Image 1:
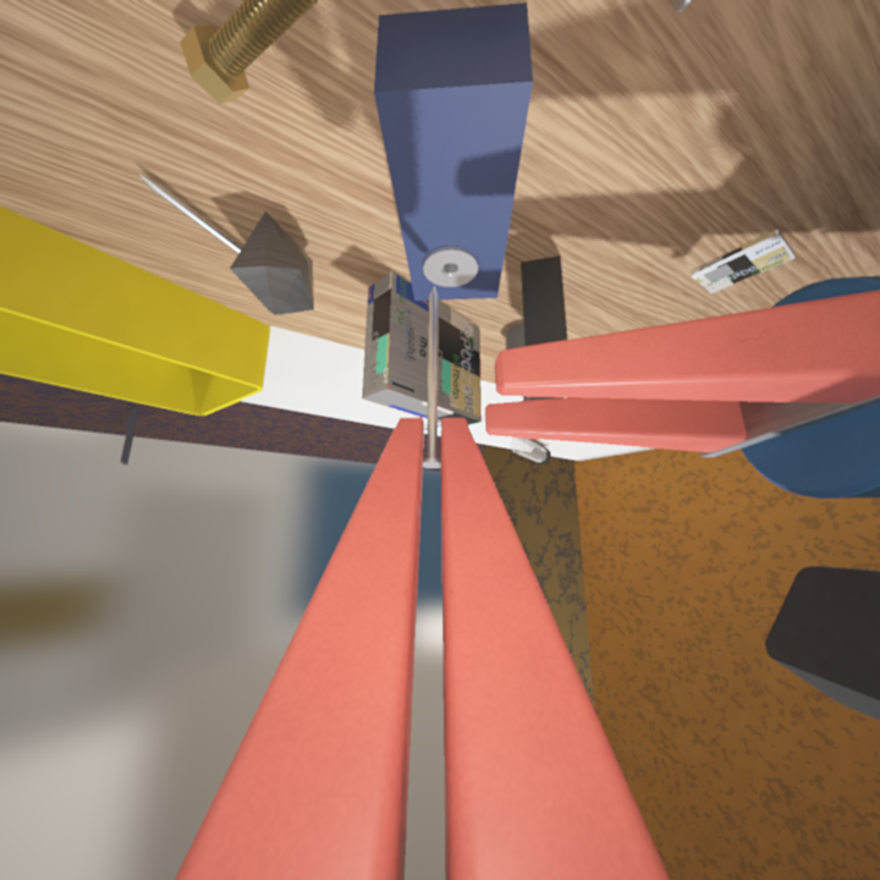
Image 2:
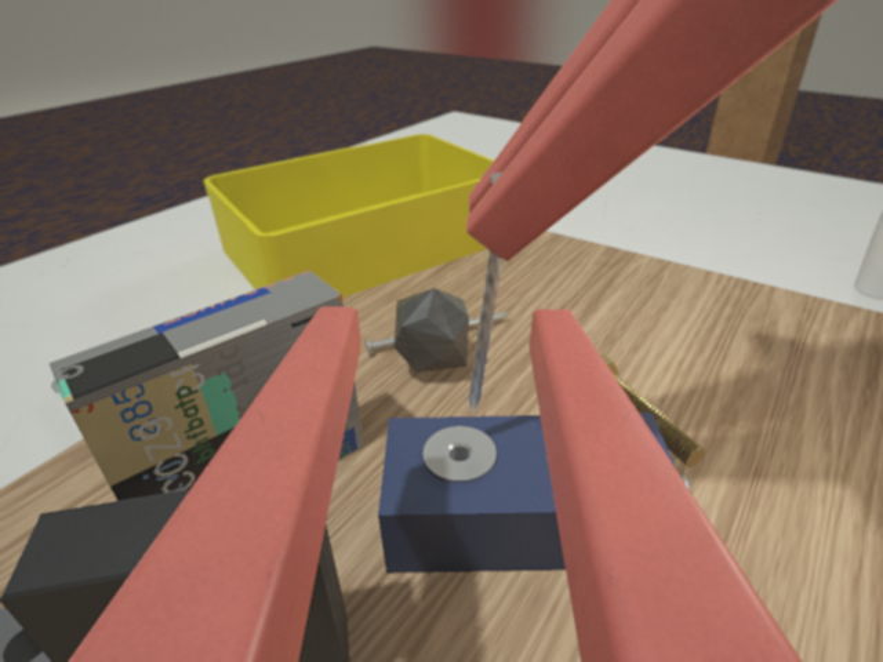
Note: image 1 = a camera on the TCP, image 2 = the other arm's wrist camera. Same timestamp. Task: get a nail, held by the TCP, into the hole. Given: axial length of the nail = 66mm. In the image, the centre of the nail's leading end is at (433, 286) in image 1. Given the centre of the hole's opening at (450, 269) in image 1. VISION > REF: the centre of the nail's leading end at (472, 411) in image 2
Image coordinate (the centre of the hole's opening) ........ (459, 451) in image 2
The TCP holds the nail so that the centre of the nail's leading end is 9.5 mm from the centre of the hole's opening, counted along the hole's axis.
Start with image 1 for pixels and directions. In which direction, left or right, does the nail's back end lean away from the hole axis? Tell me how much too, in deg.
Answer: 0°
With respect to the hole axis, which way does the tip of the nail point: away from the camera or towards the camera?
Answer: away
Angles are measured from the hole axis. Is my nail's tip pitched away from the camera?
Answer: Yes.
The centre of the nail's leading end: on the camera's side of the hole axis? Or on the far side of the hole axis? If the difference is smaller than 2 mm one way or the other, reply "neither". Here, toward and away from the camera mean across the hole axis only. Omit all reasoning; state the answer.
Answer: camera's side
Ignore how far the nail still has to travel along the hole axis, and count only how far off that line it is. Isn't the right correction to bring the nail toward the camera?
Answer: No
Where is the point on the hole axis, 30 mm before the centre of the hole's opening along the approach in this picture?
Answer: (450, 343)
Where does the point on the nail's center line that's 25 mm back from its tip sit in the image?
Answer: (433, 346)
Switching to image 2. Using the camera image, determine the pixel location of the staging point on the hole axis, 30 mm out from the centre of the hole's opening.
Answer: (458, 365)
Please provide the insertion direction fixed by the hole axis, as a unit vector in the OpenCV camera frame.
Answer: [0.02, 0.82, 0.57]
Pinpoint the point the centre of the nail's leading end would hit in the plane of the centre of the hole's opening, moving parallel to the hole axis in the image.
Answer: (472, 436)
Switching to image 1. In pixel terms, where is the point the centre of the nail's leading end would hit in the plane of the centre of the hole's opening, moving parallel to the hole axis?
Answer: (434, 263)
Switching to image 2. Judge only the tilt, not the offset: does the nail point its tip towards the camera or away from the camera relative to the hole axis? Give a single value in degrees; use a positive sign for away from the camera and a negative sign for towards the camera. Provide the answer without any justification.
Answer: 0
